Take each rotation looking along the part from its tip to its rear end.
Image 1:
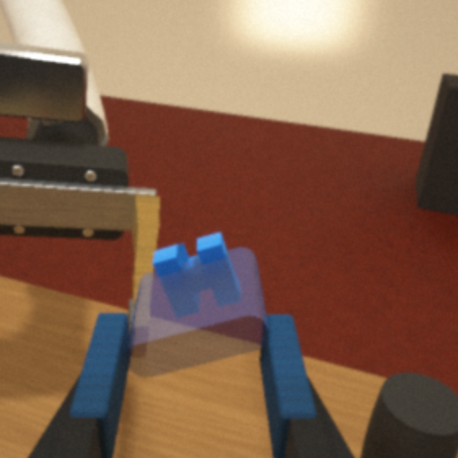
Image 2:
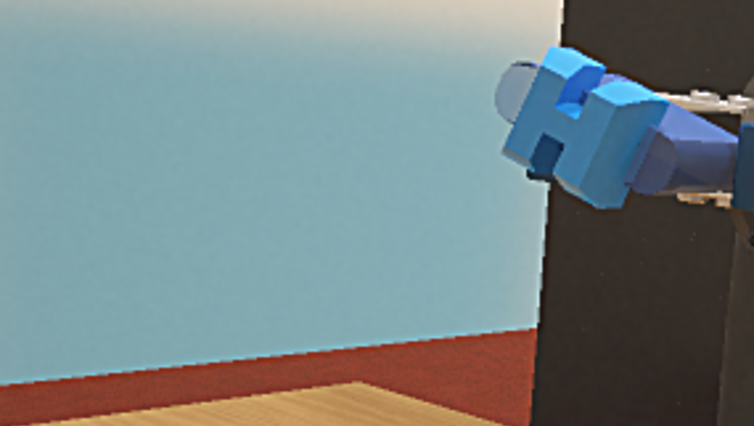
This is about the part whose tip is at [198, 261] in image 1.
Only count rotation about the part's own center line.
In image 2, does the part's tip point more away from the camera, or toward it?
Toward
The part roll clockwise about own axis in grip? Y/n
Yes
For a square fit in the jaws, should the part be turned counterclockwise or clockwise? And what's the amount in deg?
20° counterclockwise
